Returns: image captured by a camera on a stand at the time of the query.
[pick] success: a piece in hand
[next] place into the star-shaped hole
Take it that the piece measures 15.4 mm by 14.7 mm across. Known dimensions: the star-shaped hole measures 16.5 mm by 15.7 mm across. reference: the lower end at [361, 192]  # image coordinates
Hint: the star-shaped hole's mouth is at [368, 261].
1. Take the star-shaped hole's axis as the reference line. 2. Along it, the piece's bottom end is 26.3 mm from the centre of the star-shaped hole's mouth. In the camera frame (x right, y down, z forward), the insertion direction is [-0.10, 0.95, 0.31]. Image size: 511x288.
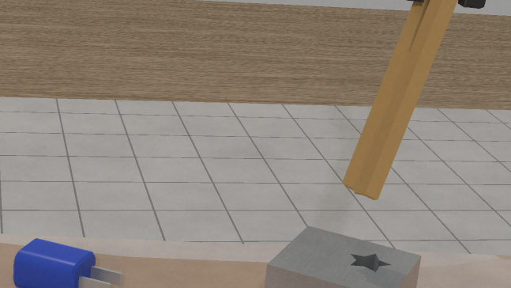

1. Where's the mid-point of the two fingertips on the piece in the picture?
[440, 3]
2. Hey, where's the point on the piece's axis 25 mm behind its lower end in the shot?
[386, 130]
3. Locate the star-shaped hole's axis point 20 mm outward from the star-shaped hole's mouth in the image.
[375, 213]
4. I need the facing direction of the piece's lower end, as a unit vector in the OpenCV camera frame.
[-0.35, 0.92, 0.17]
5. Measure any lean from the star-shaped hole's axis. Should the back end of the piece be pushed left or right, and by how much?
Left, 13°
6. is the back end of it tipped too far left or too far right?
right
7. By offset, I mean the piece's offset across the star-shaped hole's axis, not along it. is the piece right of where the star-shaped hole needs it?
no
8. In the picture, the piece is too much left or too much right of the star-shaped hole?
Too much left
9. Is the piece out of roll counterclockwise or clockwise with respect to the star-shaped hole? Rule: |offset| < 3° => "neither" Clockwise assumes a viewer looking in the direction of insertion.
counterclockwise
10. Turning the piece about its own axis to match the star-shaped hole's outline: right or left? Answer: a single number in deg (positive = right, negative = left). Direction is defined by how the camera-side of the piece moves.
-29
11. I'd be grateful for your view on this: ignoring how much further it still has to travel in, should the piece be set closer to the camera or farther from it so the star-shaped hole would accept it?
closer
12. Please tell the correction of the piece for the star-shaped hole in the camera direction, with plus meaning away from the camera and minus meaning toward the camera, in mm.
-2 mm
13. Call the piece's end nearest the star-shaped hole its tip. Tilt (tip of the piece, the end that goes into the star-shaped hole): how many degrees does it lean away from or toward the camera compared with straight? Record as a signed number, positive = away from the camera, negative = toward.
-9°
